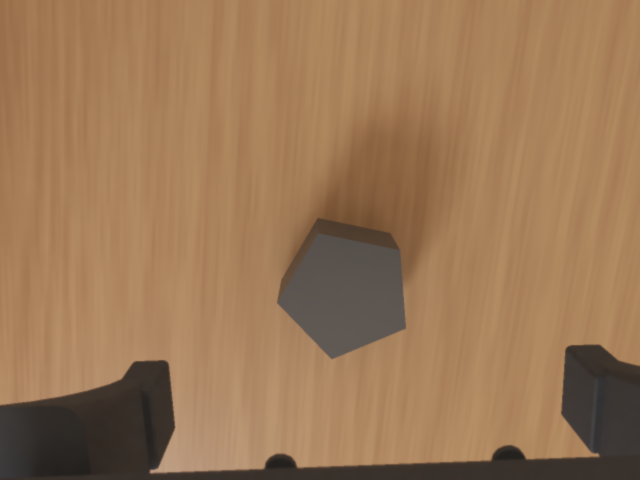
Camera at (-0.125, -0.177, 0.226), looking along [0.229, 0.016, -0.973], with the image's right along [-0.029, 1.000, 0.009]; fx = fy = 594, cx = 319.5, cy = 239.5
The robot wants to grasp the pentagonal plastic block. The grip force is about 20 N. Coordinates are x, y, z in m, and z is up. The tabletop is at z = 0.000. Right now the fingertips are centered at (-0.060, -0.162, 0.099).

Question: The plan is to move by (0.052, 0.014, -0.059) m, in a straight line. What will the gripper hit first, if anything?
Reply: Nothing

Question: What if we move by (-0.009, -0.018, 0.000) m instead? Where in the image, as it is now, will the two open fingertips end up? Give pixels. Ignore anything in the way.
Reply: (93, 357) and (489, 342)

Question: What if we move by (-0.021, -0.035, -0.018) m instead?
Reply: (47, 282) and (406, 269)

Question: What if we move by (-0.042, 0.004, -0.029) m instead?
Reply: (207, 197) and (551, 184)

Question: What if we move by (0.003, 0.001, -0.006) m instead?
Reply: (182, 396) and (555, 382)
